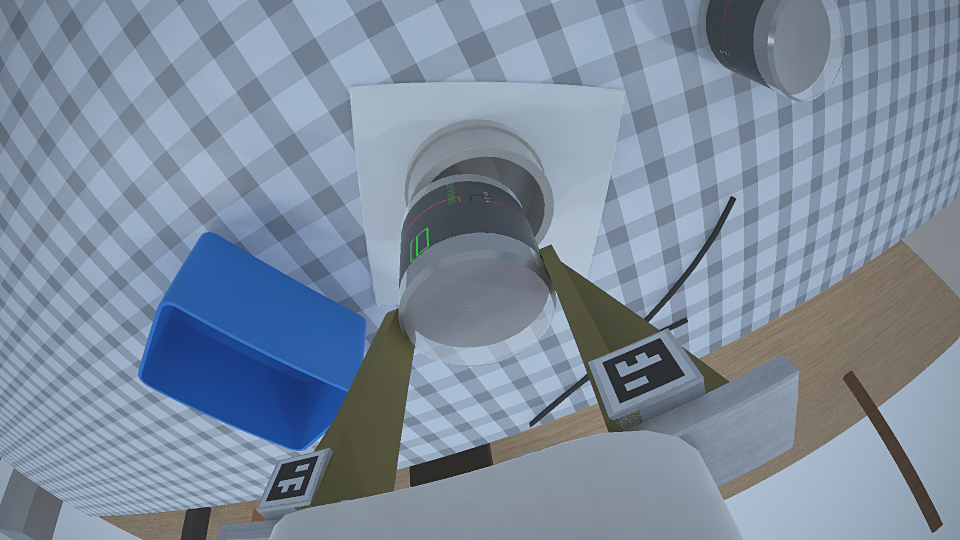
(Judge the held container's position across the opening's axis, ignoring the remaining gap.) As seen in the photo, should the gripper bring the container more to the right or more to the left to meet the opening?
It should bring it more to the right.
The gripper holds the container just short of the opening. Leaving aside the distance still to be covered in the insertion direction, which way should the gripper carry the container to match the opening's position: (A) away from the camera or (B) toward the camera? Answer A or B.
B
